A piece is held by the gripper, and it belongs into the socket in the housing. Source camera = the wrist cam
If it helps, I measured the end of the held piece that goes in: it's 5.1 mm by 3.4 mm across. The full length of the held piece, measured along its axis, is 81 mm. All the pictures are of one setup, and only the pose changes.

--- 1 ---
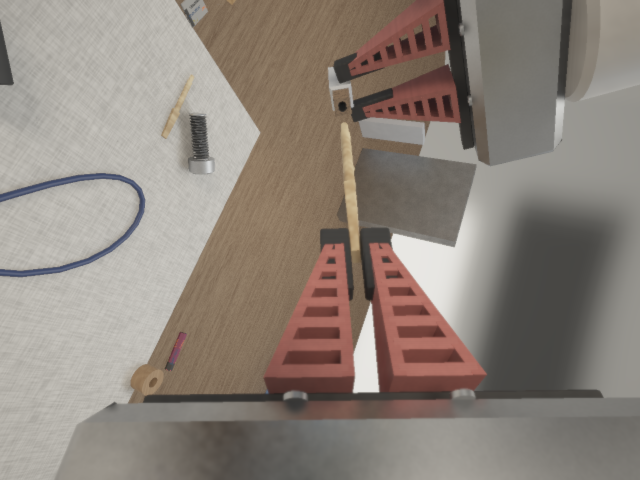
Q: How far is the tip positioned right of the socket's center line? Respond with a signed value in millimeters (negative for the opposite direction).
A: 0.0

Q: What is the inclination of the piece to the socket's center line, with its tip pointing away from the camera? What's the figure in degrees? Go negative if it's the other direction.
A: 0

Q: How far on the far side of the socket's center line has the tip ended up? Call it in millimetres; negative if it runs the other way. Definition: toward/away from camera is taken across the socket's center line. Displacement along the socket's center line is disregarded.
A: 0.0

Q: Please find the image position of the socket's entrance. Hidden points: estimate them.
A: (342, 106)

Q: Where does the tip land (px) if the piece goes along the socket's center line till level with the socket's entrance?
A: (342, 106)

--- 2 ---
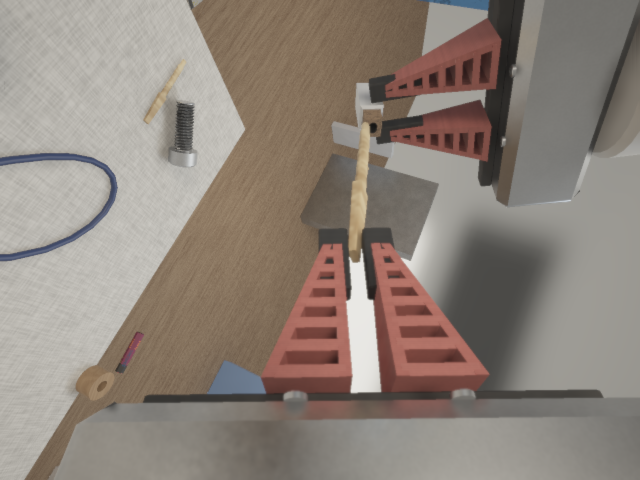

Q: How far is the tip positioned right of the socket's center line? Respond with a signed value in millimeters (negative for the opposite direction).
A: -3.2

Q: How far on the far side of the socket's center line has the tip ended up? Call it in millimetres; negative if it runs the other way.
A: -3.4

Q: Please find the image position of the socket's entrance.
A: (372, 128)

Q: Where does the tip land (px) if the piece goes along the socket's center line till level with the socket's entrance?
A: (365, 123)

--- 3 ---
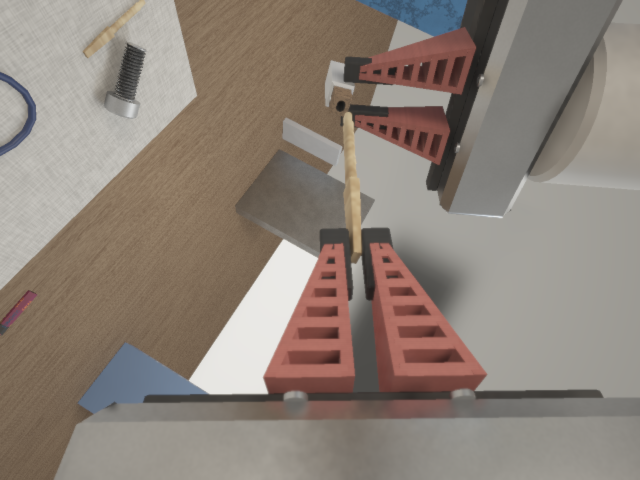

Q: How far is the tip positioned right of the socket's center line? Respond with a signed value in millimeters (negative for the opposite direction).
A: +2.7

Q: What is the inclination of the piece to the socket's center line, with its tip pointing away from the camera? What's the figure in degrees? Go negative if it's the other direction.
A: -4

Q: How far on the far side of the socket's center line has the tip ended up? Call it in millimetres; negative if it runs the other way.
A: +1.3

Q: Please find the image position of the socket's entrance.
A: (340, 106)

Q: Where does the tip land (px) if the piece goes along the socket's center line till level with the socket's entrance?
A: (346, 108)
